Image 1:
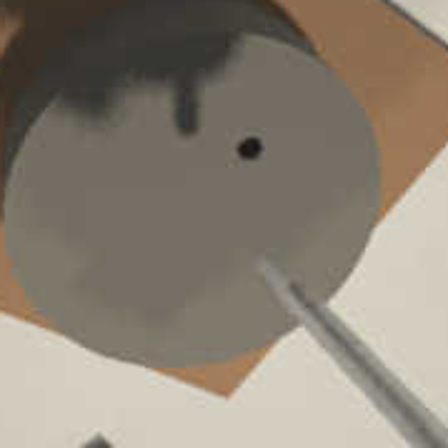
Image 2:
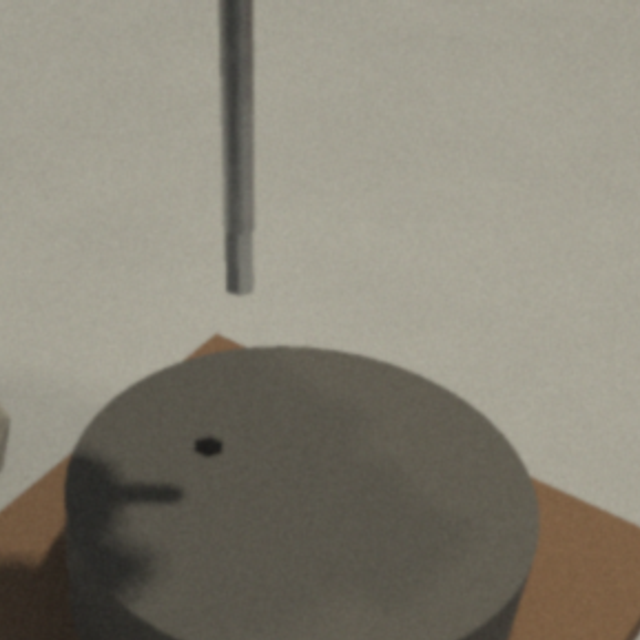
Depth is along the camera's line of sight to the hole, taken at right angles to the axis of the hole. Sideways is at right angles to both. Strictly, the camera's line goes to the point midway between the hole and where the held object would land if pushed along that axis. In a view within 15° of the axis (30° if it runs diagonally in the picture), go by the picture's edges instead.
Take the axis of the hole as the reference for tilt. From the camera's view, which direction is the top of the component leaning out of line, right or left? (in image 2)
Left

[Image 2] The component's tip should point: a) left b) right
a

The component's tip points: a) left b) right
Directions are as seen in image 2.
b

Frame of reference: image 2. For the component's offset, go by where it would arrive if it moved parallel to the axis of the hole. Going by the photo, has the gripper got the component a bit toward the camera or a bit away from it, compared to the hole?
A bit toward the camera, 6.1 mm.

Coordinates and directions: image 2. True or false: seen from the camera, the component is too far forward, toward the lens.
True

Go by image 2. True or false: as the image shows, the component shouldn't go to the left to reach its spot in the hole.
False

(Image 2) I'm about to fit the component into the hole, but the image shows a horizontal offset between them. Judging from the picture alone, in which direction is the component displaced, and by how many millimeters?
Right, 3.9 mm.

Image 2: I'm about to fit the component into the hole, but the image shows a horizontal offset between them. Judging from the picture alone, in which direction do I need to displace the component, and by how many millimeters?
Left, 3.9 mm.

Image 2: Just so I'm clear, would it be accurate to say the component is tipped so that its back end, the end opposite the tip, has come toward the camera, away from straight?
No

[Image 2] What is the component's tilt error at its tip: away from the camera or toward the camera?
The tip is off by 10° toward the camera.

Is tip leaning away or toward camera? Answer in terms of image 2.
toward
